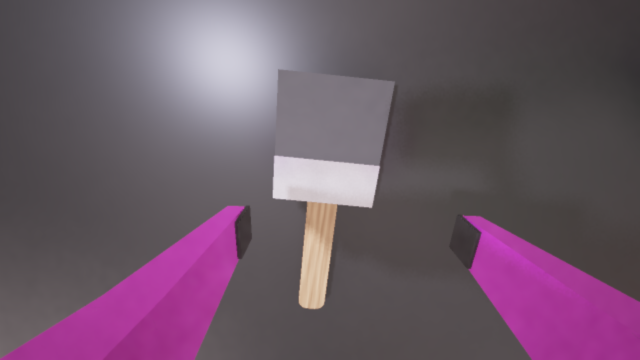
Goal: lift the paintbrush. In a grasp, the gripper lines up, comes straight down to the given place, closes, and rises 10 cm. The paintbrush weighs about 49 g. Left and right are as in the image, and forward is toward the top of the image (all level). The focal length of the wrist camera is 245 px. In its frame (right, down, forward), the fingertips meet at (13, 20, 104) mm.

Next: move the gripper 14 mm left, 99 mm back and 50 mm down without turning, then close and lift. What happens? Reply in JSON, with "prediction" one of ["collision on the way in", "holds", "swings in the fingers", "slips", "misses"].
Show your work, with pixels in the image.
Open fingertips: (263, 305) and (377, 310)
Their height above the table: 6 mm
Way in: clear.
The fingers overlap it by 6 mm from their tips.
They meet a corner or a slope.
That's too steep for friction to hold.
Answer: {"prediction": "slips"}

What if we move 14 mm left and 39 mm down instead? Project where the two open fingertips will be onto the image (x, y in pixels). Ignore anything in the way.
(245, 188) and (394, 194)
